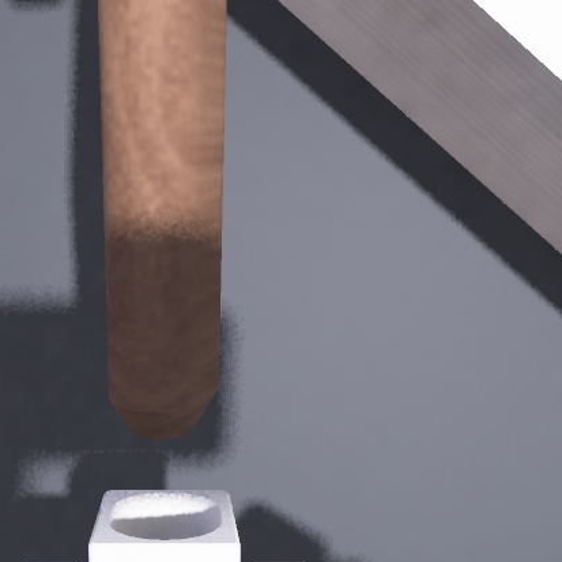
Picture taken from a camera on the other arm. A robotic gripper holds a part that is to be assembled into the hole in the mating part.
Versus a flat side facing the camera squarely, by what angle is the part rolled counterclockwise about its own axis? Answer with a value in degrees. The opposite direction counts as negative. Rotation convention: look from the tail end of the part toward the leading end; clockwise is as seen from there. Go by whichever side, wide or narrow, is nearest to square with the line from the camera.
-25
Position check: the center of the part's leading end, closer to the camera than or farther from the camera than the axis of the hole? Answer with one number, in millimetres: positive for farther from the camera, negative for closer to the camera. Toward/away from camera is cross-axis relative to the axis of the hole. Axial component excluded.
+2.1
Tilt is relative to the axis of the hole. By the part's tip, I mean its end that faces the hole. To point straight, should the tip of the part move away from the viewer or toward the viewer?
toward
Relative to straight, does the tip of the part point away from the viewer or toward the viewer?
away
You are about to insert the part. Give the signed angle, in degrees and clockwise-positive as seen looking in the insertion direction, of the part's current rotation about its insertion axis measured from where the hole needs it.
+24°
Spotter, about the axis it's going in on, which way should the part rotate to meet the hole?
Counterclockwise
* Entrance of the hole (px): (165, 514)
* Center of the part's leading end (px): (165, 425)
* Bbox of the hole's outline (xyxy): [109, 492, 221, 539]
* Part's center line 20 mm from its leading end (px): (164, 242)
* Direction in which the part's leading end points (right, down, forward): [0.00, 0.94, 0.35]
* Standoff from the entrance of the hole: 9.6 mm
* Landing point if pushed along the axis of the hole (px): (165, 508)
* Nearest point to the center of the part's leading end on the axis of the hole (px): (165, 429)
